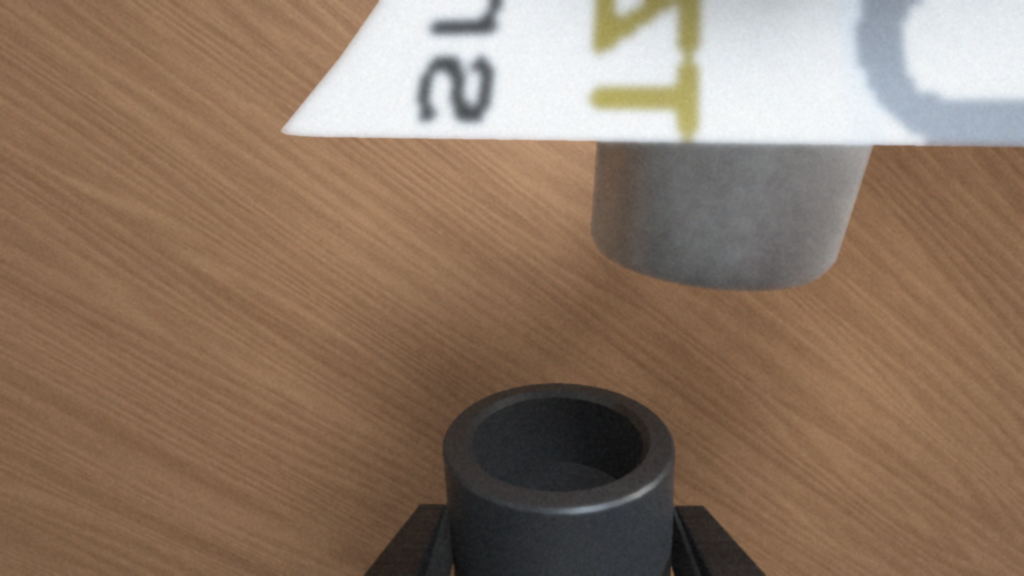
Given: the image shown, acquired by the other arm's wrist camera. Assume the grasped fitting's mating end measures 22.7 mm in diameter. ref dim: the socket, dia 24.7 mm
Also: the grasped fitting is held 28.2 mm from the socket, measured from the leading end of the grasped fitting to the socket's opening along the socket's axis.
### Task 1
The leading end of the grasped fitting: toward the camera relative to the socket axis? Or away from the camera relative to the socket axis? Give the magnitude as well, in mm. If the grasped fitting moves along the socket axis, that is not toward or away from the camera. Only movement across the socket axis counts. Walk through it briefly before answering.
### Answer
Tip at [701, 246], socket at [555, 430]
Gap along the axis ≈ 28.2 mm
Pushed straight in, it lands at [690, 485]
Its miss has a component of 43.1 px toward the camera
Scale that way ≈ 4.44 px/mm
Offset = 43.1 / 4.44 = 9.7 mm
Answer: toward, 9.7 mm
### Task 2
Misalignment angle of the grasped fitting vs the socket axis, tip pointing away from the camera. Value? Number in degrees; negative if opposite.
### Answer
11
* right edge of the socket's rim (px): [643, 437]
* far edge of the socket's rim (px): [564, 392]
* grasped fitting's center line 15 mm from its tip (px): [730, 87]
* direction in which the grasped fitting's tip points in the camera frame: [0.00, 0.91, 0.42]
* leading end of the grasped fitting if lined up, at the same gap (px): [549, 238]
